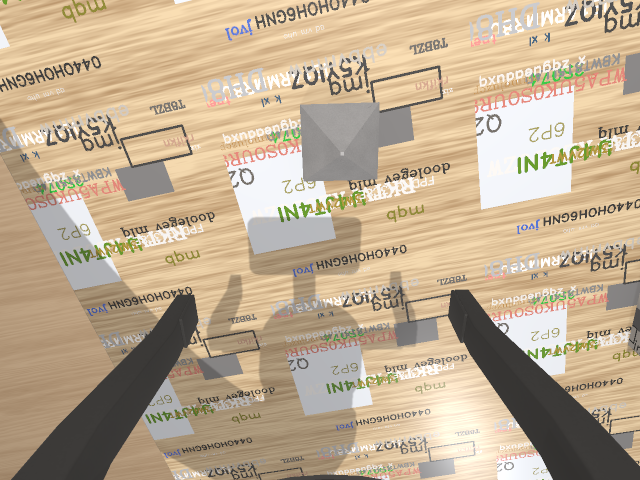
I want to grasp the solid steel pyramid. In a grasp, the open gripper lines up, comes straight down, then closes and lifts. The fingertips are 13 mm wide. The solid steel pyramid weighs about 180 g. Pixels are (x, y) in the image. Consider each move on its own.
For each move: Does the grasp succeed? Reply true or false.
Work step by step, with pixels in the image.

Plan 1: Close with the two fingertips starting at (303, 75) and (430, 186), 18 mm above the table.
Way in: clear.
The fingers overlap it by 1 mm from their tips.
They only catch its edge, so the first finger pushes it aside.
Answer: false

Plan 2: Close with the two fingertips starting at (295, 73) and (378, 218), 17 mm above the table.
Way in: clear.
The fingers overlap it by 11 mm from their tips.
They meet a corner or a slope.
That's too steep for friction to hold.
Answer: false
